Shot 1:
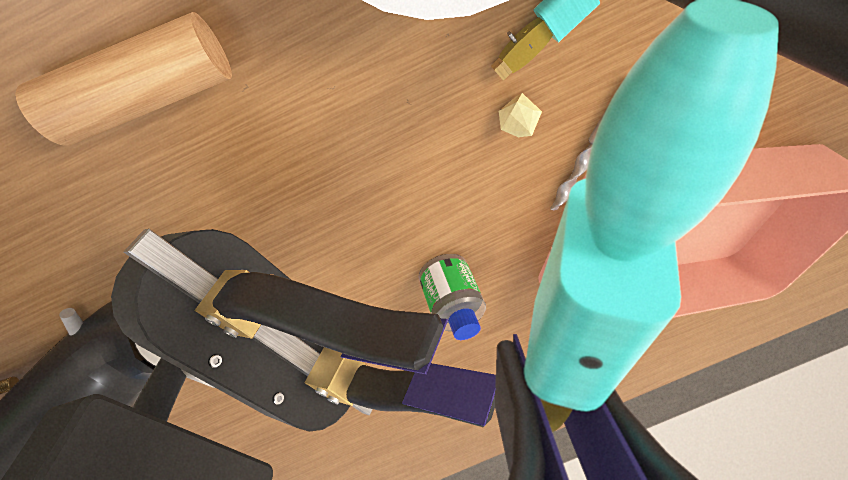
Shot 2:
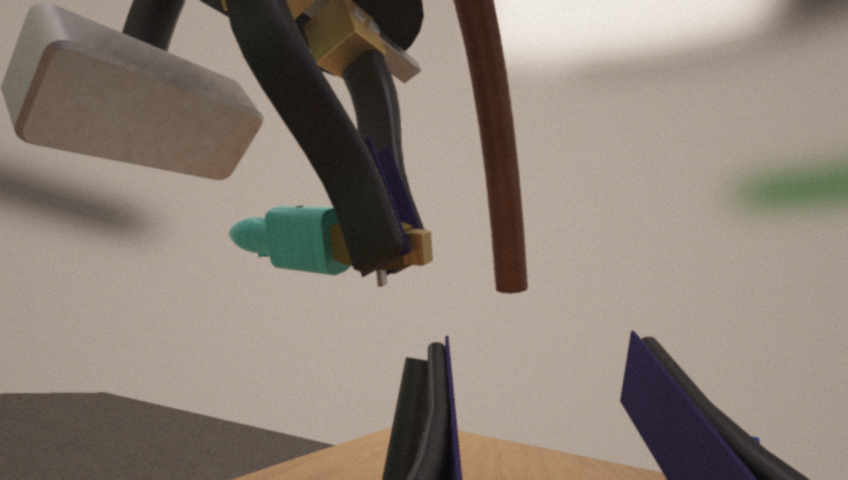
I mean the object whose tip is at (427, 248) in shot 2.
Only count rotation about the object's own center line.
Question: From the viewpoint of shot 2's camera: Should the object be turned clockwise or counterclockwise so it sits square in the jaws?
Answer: clockwise
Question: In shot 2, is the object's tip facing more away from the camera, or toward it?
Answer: toward
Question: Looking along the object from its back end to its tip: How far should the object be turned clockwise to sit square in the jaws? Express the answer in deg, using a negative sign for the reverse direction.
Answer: -17
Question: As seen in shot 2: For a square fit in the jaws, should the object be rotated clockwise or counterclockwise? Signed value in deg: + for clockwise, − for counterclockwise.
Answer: 17
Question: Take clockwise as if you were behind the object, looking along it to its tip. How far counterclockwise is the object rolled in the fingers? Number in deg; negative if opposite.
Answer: -17
